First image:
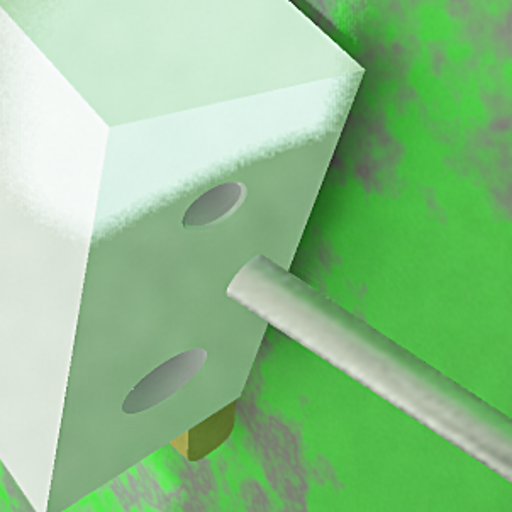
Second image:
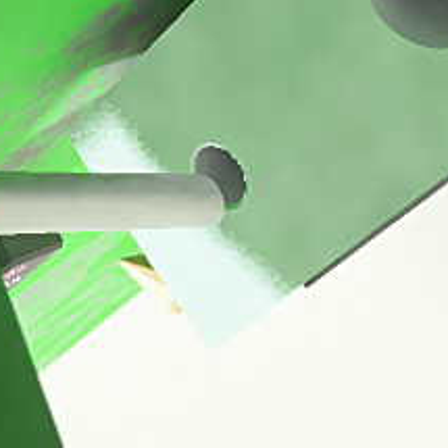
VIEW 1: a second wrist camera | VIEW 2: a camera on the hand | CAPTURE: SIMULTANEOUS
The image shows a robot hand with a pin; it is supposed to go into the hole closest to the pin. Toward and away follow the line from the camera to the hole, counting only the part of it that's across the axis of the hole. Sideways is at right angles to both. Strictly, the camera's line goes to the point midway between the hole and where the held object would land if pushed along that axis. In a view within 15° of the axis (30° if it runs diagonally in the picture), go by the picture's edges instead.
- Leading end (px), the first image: [245, 274]
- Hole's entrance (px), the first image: [215, 206]
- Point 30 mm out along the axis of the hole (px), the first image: [433, 443]
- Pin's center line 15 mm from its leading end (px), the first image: [383, 365]
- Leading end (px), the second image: [204, 200]
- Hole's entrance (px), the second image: [217, 176]
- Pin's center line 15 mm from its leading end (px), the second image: [93, 201]
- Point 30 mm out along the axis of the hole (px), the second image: [41, 277]
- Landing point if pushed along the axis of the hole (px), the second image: [237, 179]
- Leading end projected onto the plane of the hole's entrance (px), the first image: [198, 223]
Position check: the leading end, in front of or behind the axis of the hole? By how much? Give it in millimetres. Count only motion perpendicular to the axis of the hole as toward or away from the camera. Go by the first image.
0.7 mm behind
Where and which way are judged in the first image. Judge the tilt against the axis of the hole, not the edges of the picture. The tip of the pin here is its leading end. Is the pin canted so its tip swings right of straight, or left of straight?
Left
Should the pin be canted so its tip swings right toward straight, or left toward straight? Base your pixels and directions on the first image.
Right
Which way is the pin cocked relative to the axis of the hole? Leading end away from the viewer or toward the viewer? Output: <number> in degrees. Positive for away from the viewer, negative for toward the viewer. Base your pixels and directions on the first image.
-9
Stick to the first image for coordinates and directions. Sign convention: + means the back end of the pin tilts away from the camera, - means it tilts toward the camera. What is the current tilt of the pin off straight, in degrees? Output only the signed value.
+9
